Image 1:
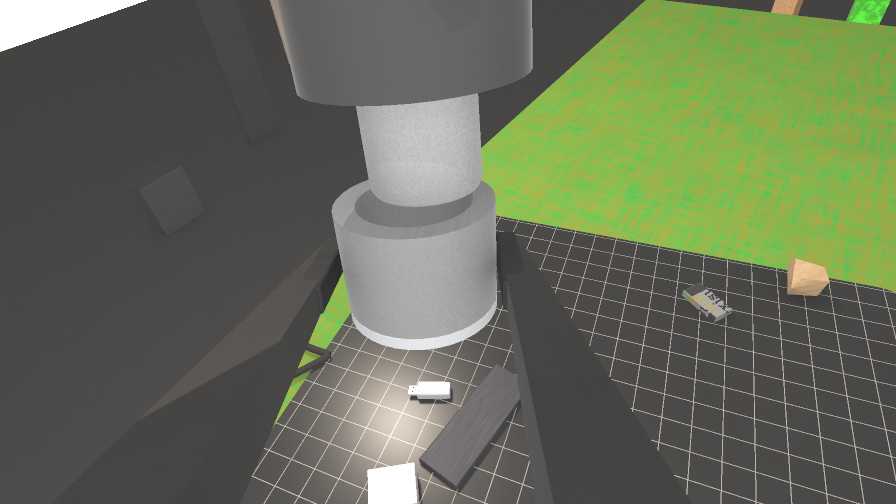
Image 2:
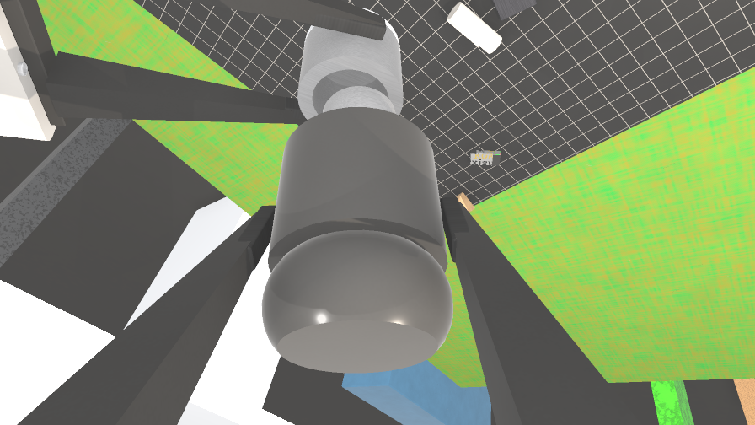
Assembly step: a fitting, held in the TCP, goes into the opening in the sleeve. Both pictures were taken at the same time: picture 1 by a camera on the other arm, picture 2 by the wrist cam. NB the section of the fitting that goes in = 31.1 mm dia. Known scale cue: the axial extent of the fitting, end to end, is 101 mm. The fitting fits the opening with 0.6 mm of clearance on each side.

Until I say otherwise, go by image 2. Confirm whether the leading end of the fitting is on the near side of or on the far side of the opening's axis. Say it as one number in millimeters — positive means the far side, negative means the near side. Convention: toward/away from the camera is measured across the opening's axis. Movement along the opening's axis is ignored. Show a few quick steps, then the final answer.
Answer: Image 2: tip at (359, 114), opening at (350, 101)
Image 1: tip at (426, 183), opening at (413, 199)
Let g be the gap along the axis, d the offset away from image 2's camera, and s the offset to the right in image 2
s ≈ 3.8 mm
In image 2 it looks 5.1 mm out along the axis: 0.66 g + 0.75 d - 0.01 s = 5.1
In image 1 it looks 4.0 mm across the axis (right is positive): 0.99 d - 0.14 s = 4.0
Solving: g = 2.6 mm, d = 4.6 mm
Final answer: 4.6
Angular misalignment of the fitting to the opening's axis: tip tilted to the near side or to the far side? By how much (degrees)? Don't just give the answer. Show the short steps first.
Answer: Tip at (359, 114)
50 mm back along its center line: (358, 208)
If it were straight, that would be at (357, 210)
The difference has a component of 2.1 px to the near side
At about 1.58 px/mm, that's 2.1 / 1.58 = 1.3 mm
Its tail end leans asin(1.3 / 50) = 1° that way, so its tip points to the far side
Final answer: 1 degree to the far side
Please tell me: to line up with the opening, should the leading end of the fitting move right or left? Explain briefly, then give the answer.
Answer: Tip at (359, 114), opening at (350, 101)
Gap along the axis ≈ 2.5 mm
Pushed straight in, it lands at (359, 110)
Its miss has a component of 8.8 px right
Scale that way ≈ 2.35 px/mm
Offset = 8.8 / 2.35 = 3.7 mm
Final answer: Left
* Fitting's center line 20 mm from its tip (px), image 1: (418, 111)
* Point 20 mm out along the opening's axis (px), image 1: (406, 127)
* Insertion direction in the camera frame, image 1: [0.06, 0.86, 0.50]
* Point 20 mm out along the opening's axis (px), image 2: (349, 136)
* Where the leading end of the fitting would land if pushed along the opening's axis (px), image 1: (427, 192)
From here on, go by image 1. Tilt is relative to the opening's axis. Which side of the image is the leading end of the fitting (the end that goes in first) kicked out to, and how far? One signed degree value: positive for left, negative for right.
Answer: -2°
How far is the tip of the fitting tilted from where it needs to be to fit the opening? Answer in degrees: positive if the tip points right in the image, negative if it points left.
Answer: +2°
